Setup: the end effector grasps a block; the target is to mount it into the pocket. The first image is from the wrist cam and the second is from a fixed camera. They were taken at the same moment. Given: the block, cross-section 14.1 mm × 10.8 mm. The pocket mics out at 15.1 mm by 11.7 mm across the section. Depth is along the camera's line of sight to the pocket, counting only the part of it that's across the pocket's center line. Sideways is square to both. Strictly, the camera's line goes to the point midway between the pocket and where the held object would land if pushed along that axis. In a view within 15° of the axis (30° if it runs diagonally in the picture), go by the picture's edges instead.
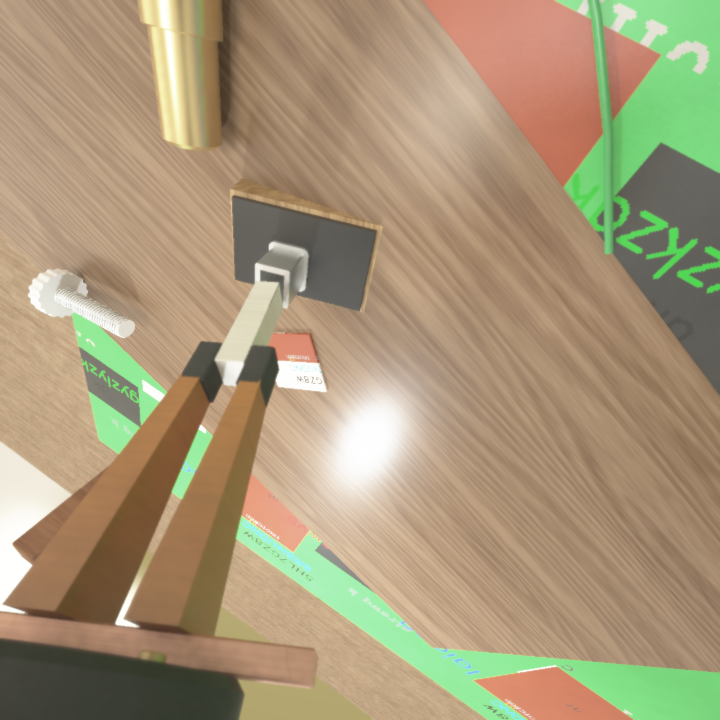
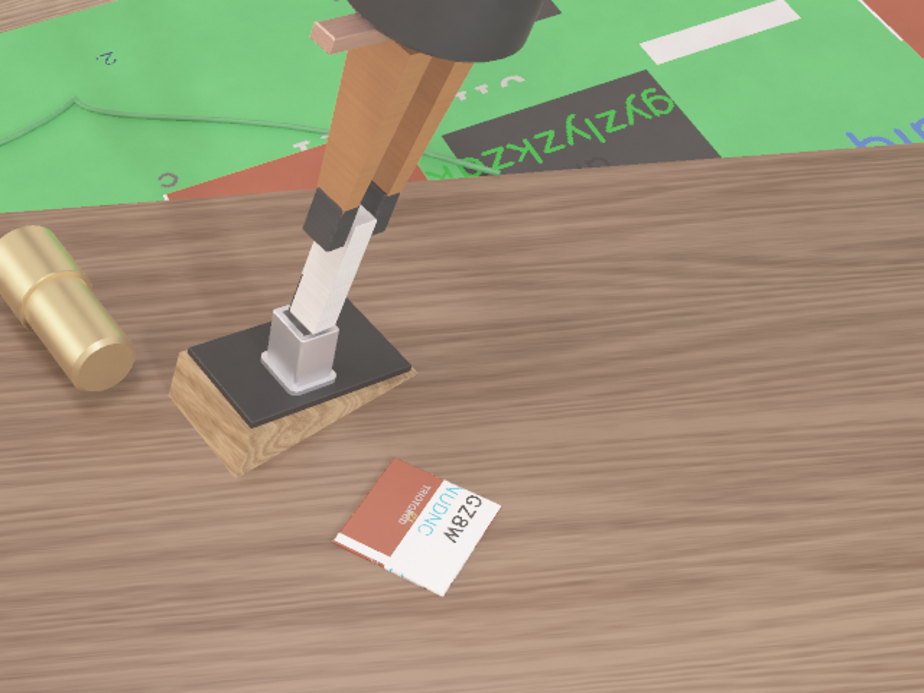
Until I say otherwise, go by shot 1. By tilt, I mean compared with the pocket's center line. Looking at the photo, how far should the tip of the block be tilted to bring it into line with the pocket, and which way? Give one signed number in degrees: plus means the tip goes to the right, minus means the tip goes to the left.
8°
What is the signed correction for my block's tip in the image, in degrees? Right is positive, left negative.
8°
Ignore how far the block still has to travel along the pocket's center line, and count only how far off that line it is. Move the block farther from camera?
No
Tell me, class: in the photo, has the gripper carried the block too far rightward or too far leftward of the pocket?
It has carried it too far rightward.
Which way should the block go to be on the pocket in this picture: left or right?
left
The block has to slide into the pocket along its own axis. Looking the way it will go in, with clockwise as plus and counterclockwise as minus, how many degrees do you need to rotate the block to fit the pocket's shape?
+9°
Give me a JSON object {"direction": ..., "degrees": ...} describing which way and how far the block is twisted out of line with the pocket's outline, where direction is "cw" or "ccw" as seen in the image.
{"direction": "ccw", "degrees": 9}
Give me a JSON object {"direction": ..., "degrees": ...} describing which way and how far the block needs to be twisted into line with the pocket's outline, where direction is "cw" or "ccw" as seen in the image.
{"direction": "cw", "degrees": 9}
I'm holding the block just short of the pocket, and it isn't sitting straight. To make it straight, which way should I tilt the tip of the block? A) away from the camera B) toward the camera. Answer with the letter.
A
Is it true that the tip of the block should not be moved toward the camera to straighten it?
Yes
